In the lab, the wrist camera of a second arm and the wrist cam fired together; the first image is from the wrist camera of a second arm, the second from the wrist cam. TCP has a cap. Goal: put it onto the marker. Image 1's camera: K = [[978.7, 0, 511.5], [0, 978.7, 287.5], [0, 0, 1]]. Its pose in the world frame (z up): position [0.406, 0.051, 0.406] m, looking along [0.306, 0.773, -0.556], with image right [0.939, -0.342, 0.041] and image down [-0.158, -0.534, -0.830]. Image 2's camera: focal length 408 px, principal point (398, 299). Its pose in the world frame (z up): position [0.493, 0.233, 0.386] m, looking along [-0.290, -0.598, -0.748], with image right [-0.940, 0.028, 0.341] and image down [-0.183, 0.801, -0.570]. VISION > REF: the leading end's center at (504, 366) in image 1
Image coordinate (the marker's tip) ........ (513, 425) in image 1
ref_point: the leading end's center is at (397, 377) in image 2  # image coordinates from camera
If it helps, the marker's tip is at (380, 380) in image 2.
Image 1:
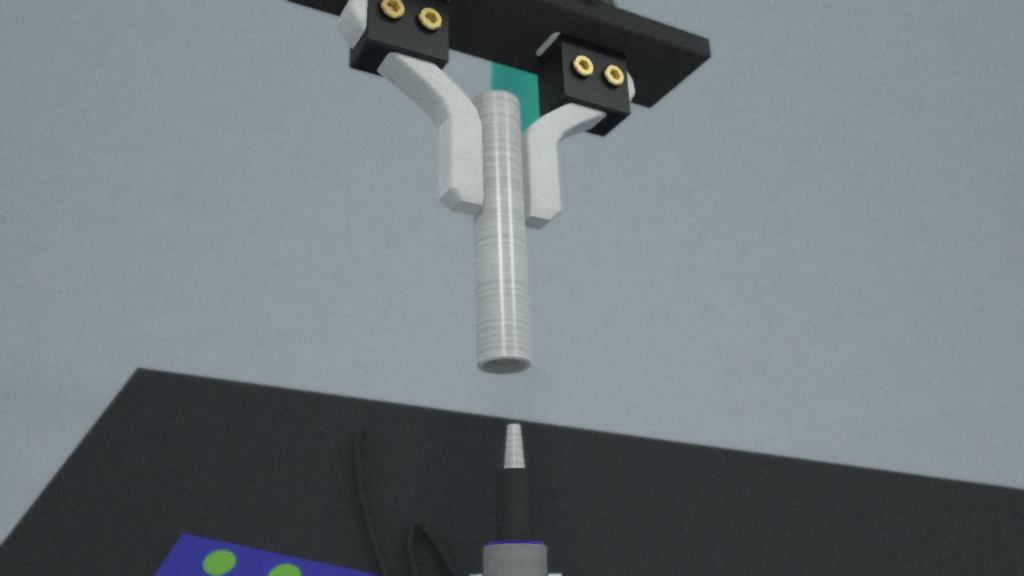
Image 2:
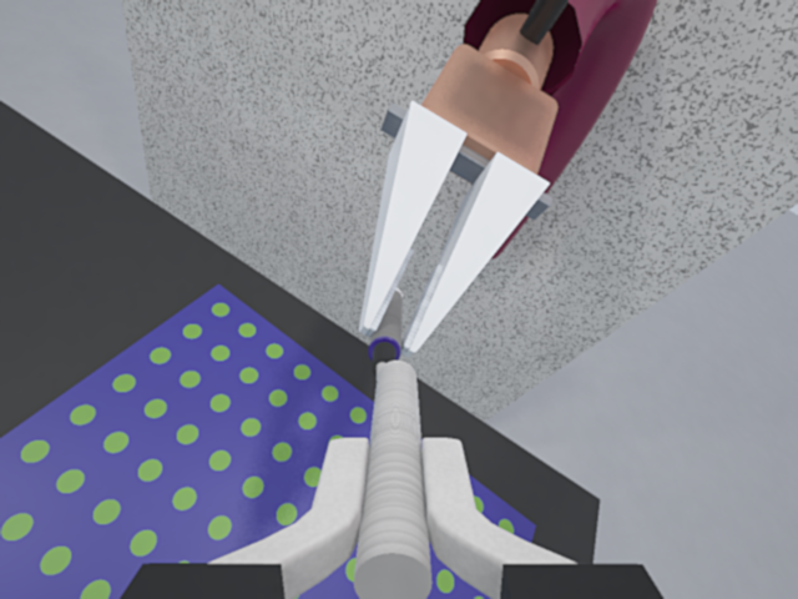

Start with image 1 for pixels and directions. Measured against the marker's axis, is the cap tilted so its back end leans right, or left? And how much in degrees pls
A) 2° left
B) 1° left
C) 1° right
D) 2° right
A

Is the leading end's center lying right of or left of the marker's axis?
left

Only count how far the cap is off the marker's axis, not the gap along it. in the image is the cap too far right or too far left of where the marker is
too far left

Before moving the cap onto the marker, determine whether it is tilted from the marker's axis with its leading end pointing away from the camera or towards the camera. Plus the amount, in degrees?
towards, 2°

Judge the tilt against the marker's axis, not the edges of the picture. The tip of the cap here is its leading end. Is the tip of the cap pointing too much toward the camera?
Yes

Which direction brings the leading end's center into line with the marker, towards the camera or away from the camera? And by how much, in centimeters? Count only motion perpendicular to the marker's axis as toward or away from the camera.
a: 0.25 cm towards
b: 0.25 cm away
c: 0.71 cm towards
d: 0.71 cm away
d

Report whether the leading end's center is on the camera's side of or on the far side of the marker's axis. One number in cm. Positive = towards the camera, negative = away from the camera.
0.71
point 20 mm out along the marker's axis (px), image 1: (512, 325)
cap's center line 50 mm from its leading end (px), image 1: (495, 135)
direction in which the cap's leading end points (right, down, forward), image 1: [0.04, 0.92, -0.39]
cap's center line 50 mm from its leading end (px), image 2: (393, 536)
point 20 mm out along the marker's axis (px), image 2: (376, 416)
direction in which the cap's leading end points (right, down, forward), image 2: [0.01, -0.29, 0.96]
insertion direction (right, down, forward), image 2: [0.02, -0.25, 0.97]
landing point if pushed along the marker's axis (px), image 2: (397, 363)
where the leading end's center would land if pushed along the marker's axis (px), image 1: (504, 416)
